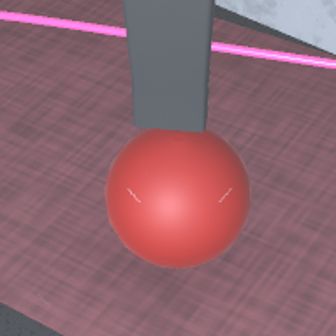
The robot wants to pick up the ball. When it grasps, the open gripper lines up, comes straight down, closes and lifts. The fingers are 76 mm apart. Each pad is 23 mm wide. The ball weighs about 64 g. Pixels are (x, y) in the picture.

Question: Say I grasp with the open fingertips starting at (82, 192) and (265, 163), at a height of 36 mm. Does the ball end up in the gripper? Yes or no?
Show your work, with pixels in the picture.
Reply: Way in: clear.
The fingers overlap it by 23 mm from their tips.
Width at the pads: 56 mm
Once gripped, the pads press on it about 10° from head-on.
Weight: about 64 g
Center of mass: (177, 195), 4 mm horizontally from the middle of where it's gripped
The pads can hold that.
Answer: Yes
